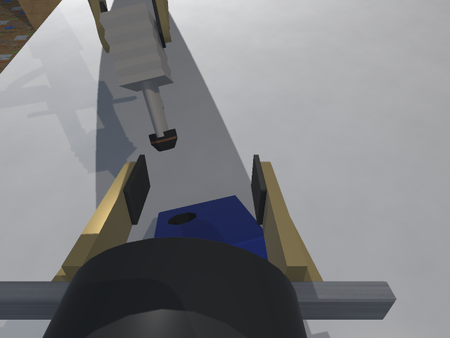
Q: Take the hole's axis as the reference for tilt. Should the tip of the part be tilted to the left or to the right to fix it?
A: The tip should be tilted to the left.
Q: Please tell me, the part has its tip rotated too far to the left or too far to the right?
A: Too far to the right.
